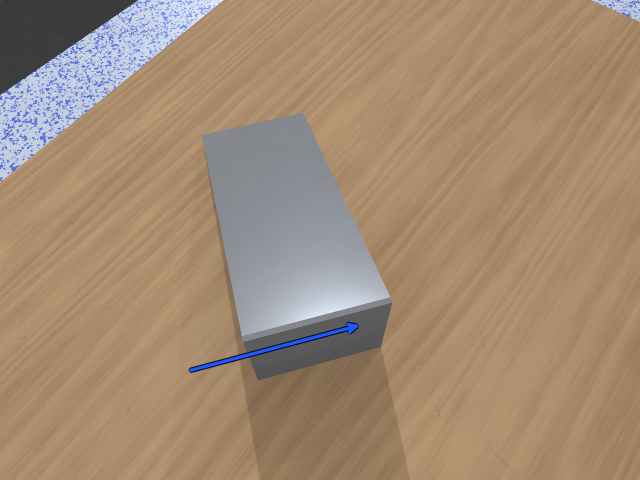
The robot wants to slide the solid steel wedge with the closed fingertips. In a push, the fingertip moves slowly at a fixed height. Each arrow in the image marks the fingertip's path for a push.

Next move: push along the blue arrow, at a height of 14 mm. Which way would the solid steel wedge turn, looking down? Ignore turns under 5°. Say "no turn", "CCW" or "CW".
CCW
